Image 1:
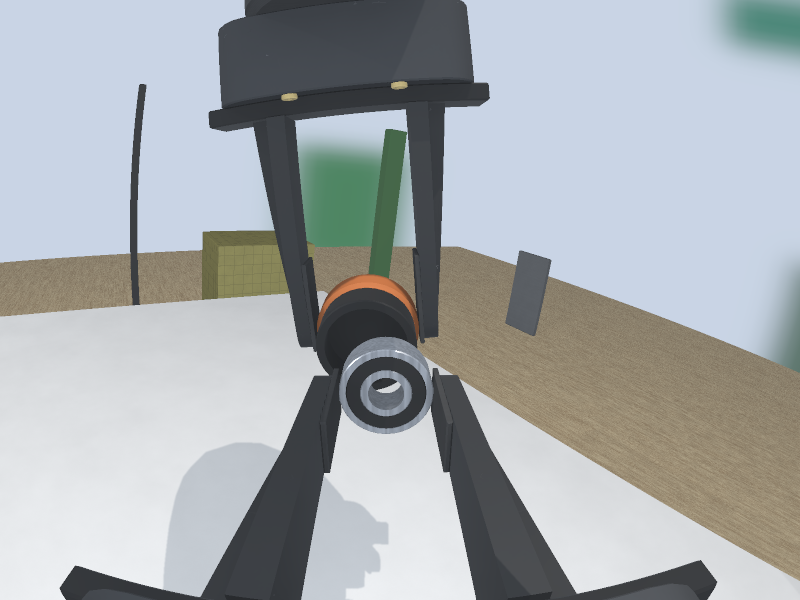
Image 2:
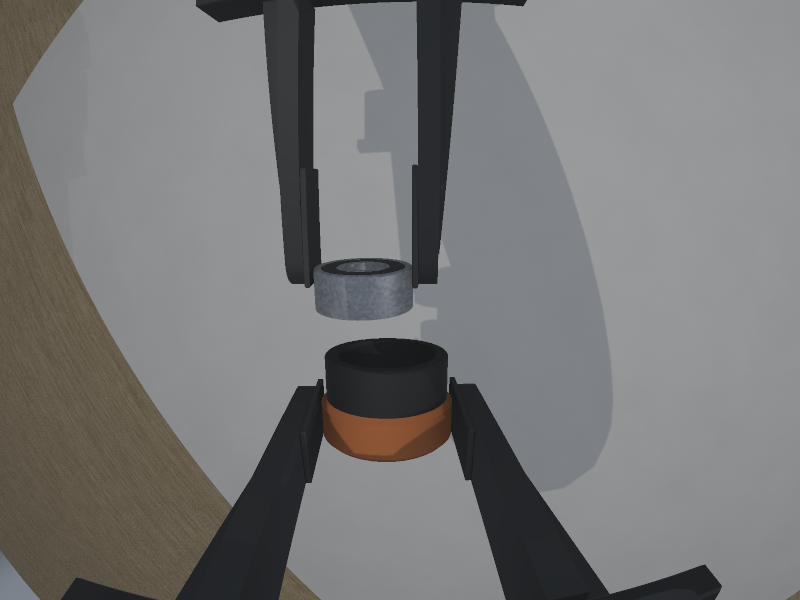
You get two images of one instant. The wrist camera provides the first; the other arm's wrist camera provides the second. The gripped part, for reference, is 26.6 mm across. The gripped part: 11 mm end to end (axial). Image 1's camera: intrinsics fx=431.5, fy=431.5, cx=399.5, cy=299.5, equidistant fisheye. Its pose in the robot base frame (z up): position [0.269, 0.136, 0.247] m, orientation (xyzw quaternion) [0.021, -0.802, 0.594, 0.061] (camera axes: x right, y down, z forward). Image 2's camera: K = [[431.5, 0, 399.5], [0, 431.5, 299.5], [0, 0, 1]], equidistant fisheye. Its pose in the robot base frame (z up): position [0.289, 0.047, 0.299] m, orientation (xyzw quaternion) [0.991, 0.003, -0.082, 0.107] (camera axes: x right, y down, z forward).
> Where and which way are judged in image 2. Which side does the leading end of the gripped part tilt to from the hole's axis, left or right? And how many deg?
1 degree right
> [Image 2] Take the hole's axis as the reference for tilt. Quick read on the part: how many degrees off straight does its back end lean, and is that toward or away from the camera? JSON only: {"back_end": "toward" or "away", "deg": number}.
{"back_end": "toward", "deg": 7}
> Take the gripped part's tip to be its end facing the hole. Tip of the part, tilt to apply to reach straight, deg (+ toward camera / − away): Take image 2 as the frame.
7°
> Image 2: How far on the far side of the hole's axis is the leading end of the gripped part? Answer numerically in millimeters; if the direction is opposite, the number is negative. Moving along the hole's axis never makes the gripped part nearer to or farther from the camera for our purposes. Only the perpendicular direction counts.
4.8
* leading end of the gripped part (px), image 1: [386, 378]
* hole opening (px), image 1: [366, 348]
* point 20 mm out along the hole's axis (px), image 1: [363, 380]
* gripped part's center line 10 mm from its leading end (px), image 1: [386, 392]
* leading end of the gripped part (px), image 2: [364, 305]
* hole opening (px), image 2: [386, 352]
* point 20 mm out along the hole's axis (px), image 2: [385, 278]
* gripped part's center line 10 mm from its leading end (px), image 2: [363, 269]
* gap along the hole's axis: 12.1 mm
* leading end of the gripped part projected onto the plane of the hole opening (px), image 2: [364, 348]
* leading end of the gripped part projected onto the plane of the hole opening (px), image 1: [385, 359]
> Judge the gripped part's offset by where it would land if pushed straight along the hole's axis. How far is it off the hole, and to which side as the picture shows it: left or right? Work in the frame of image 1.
6.5 mm to the right
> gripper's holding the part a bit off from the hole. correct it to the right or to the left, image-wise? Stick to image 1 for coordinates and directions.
to the left
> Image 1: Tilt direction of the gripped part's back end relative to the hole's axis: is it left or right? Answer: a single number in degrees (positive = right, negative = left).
0
